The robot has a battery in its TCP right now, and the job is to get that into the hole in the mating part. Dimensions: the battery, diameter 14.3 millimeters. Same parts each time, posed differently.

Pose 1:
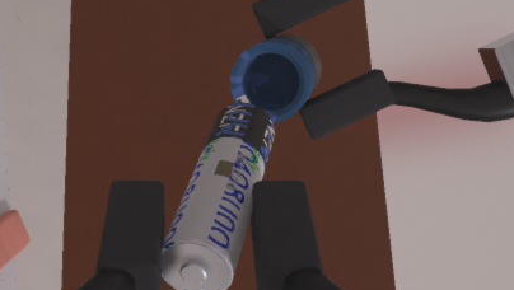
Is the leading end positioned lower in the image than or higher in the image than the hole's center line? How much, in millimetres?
6.4 mm lower
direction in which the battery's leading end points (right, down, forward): [0.23, -0.59, 0.78]

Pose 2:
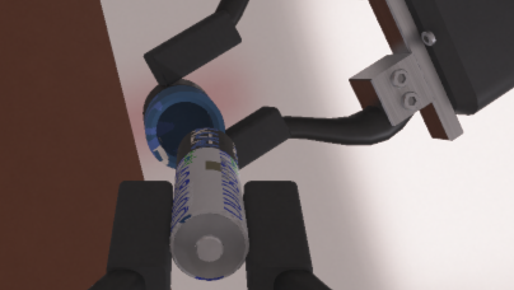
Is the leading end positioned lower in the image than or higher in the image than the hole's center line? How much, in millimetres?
1.3 mm lower
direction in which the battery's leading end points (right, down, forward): [-0.01, -0.37, 0.93]

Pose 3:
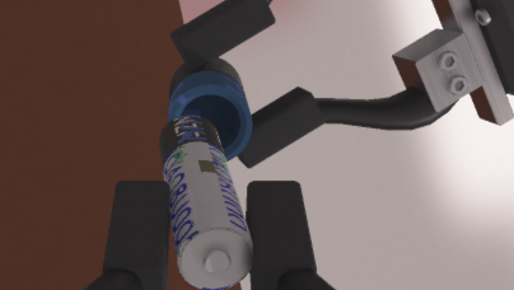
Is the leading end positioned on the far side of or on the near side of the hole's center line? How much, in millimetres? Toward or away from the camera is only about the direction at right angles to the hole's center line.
1.8 mm to the near side
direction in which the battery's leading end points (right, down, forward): [-0.12, -0.49, 0.87]

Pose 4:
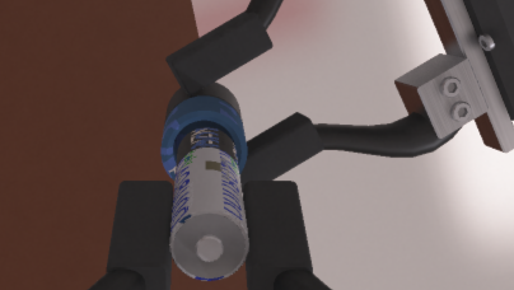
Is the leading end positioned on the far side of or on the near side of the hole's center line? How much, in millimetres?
2.2 mm to the near side
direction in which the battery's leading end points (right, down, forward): [-0.01, -0.37, 0.93]

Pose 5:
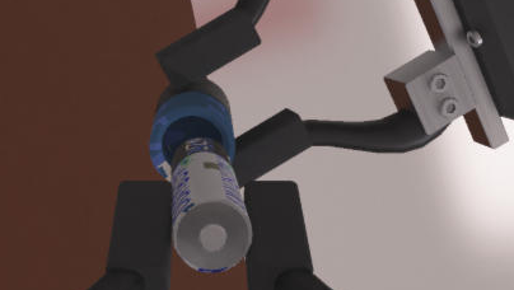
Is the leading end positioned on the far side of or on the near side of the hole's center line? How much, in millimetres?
1.2 mm to the far side
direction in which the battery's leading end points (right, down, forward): [-0.05, -0.28, 0.96]
